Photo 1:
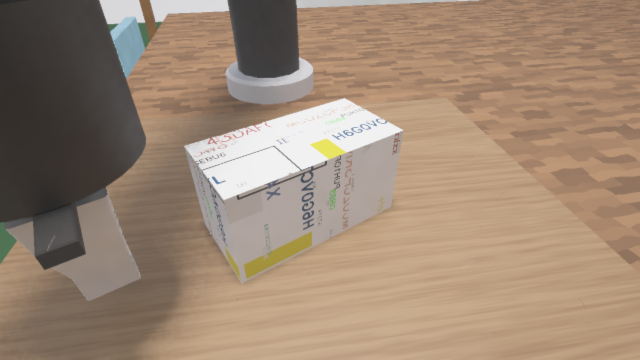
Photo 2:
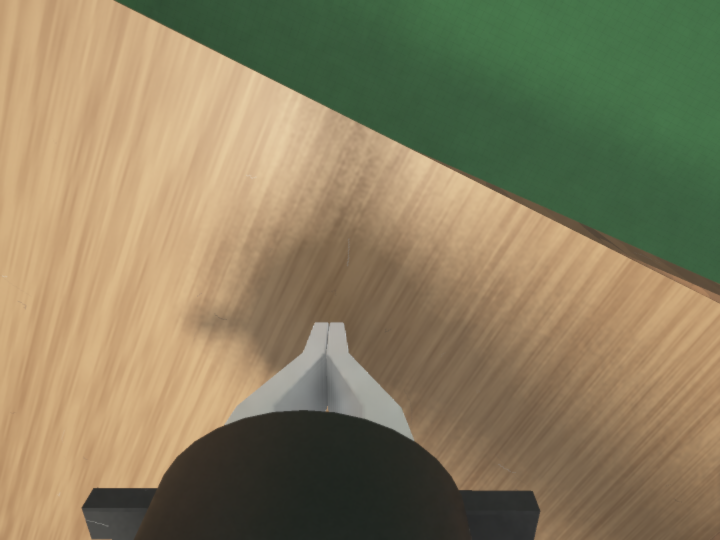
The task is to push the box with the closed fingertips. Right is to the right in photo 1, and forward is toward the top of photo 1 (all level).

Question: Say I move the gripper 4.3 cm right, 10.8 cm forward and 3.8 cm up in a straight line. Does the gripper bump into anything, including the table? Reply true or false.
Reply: true
